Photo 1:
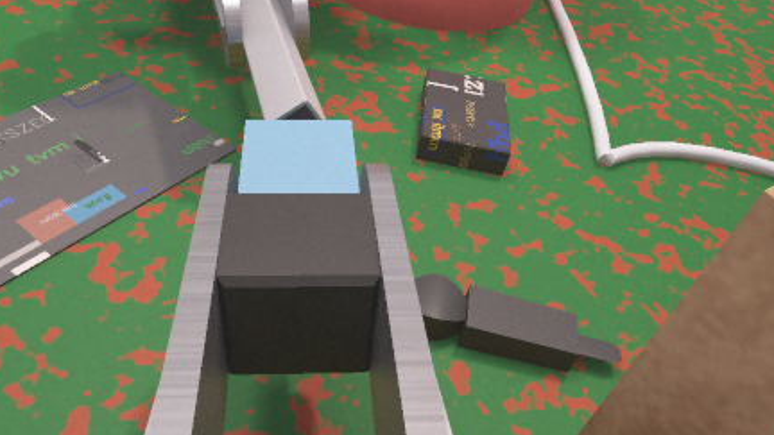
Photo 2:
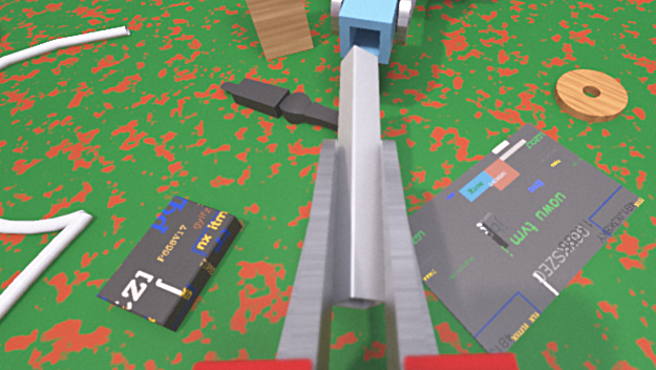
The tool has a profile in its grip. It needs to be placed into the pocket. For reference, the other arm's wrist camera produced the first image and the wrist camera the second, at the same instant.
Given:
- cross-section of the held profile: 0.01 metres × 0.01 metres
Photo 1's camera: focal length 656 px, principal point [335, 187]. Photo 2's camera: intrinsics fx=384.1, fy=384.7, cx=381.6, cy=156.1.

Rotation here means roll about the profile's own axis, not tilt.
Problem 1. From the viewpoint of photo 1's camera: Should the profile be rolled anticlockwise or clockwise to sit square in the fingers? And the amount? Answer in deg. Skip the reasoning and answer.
Clockwise, 31.8°
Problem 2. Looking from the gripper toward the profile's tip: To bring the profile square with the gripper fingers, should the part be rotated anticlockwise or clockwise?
Anticlockwise
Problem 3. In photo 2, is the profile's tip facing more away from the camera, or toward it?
Away
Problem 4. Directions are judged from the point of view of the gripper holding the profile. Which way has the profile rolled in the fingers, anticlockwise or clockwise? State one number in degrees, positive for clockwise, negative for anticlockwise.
31.8
